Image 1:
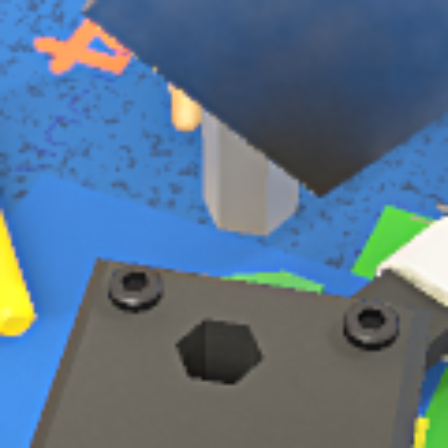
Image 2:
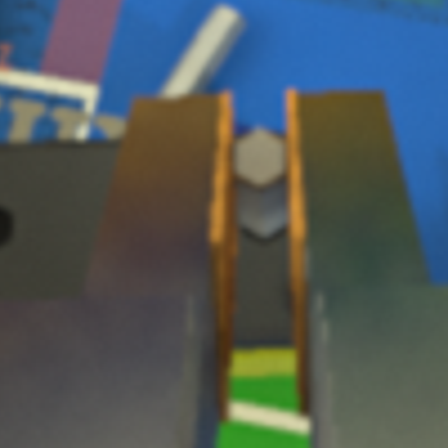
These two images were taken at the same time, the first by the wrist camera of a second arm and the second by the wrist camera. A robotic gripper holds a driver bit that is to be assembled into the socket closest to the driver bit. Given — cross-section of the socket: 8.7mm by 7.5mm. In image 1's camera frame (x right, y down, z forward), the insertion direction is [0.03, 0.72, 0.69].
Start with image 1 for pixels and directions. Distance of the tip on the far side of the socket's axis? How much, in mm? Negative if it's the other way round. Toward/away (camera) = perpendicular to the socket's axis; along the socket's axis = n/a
-0.2
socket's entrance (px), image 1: (219,351)
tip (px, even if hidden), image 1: (249,207)
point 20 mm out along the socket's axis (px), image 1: (219,201)
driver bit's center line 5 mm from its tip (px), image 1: (250,165)
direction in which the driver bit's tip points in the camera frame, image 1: [0.03, 0.72, 0.69]
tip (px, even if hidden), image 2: (264,210)
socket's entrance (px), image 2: (264,218)
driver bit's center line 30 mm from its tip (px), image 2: (260,163)
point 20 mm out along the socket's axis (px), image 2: (262,192)
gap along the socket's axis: 19.5 mm
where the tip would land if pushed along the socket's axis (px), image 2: (266,234)
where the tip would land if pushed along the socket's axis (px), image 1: (246,353)

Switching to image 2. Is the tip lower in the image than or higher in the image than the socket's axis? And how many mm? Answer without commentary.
lower, 2.6 mm

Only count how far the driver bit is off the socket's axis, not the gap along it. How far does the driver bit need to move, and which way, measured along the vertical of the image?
2.6 mm toward the top
